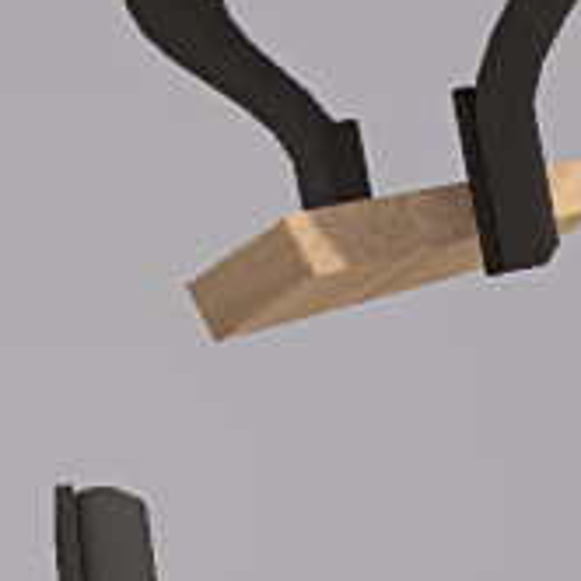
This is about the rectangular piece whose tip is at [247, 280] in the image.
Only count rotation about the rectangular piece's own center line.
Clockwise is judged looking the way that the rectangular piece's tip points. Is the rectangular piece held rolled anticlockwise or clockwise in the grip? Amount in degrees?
Clockwise, 19 degrees

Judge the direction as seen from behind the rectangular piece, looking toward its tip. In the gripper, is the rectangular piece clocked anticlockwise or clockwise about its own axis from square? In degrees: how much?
Clockwise, 19 degrees

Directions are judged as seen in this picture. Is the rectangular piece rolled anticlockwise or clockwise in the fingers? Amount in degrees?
Anticlockwise, 19 degrees
